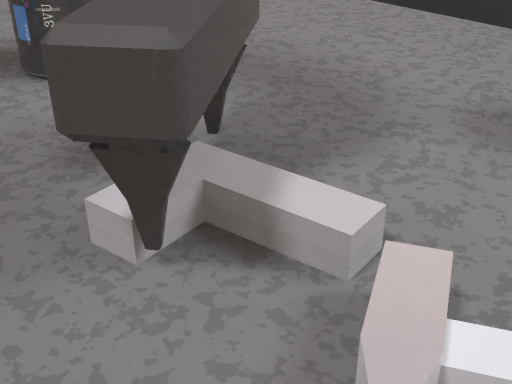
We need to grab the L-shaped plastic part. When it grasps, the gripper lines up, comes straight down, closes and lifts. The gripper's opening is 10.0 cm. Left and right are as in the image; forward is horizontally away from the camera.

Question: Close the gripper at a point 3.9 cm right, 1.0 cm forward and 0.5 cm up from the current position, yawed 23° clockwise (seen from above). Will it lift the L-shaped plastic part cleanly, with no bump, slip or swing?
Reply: Yes
